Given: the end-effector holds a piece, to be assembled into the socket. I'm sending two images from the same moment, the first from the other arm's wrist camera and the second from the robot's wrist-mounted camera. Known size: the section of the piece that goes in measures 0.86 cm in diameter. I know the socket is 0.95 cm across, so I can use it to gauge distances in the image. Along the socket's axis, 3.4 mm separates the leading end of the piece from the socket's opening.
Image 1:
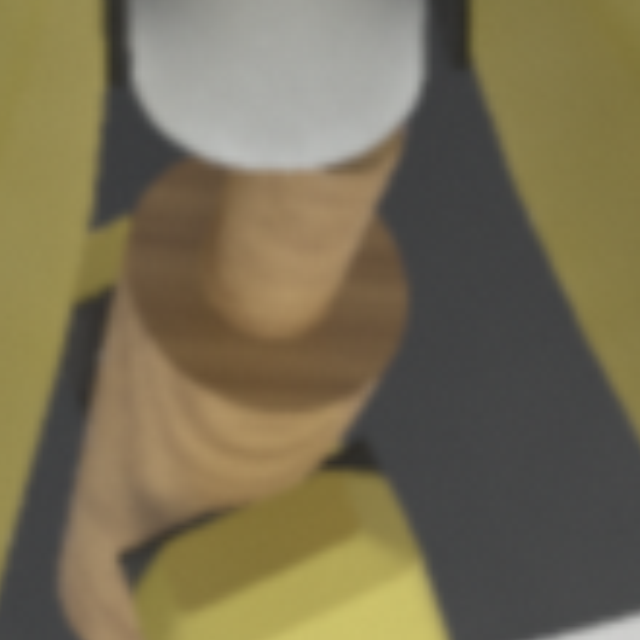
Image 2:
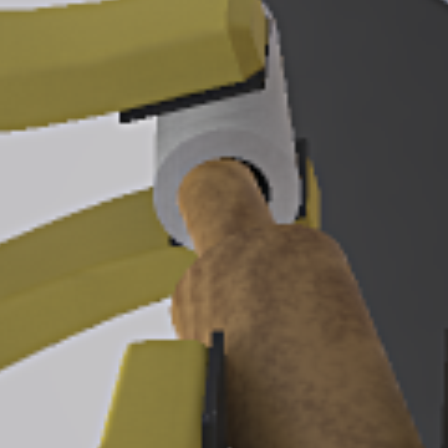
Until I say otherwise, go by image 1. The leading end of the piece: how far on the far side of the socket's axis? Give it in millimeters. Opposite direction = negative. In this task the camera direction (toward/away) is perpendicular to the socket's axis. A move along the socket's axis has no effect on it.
-0.3

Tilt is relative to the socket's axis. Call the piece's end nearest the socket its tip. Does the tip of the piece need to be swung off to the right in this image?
No.

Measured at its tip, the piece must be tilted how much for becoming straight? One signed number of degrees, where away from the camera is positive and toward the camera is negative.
+10°

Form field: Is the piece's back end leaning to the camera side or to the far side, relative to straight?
The back end leans 10° to the far side.

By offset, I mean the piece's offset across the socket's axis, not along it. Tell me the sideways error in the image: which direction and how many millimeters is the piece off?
Right, 3.1 mm
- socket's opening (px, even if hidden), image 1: (277, 62)
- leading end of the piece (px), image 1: (332, 112)
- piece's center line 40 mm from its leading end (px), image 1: (192, 454)
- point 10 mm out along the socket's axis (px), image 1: (279, 192)
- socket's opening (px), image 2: (227, 195)
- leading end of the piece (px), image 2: (215, 189)
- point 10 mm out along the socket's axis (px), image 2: (230, 244)
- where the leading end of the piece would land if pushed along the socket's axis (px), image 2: (214, 173)
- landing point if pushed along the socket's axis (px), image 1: (331, 66)
